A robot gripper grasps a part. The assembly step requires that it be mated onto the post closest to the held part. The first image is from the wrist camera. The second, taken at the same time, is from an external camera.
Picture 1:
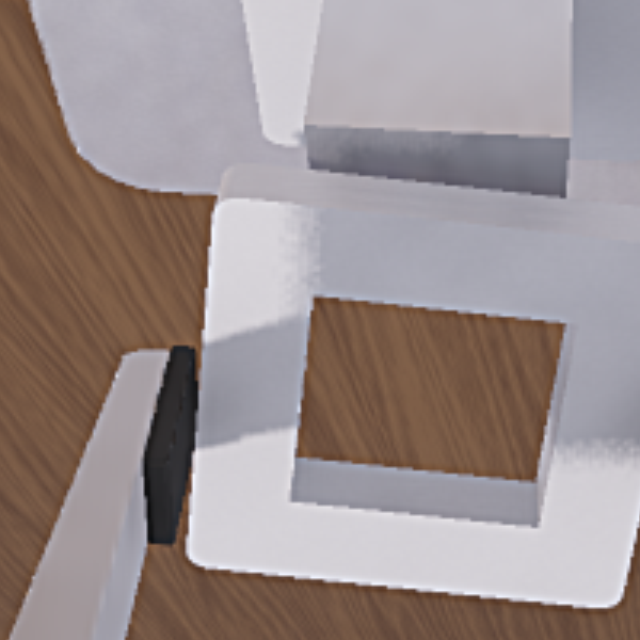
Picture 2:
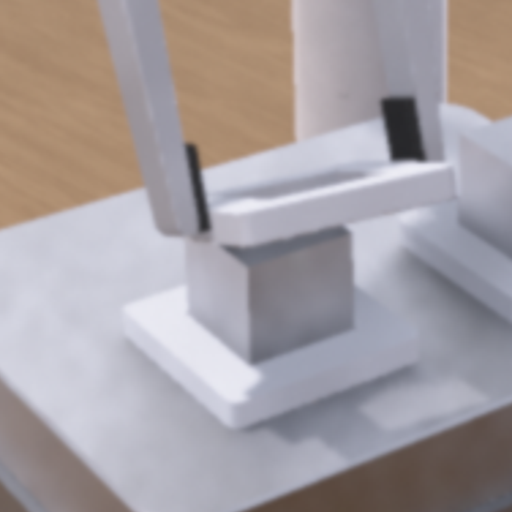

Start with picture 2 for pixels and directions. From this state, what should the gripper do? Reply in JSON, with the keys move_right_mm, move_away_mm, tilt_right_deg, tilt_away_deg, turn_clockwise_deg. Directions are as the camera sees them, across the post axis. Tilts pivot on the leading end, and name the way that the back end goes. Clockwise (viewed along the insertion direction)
{"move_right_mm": -7.5, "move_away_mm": 12.9, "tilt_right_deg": 9, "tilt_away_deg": -22, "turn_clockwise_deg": -7}
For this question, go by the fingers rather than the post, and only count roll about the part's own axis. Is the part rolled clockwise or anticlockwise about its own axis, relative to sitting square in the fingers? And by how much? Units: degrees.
6° clockwise
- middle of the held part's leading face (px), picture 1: [430, 372]
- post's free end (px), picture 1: [438, 206]
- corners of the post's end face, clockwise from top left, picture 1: [303, 124], [570, 137], [559, 280], [321, 267]
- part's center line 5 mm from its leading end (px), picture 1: [429, 408]
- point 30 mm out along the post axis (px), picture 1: [411, 533]
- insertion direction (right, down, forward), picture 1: [0.08, -0.72, 0.69]
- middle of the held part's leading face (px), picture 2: [308, 217]
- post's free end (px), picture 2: [268, 225]
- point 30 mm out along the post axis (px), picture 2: [264, 79]
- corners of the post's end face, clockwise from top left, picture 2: [183, 217], [287, 185], [353, 232], [247, 267]
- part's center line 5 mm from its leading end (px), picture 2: [304, 190]
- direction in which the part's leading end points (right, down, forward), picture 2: [0.16, 0.98, 0.11]
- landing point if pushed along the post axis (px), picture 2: [309, 258]
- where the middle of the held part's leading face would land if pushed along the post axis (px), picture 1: [436, 292]
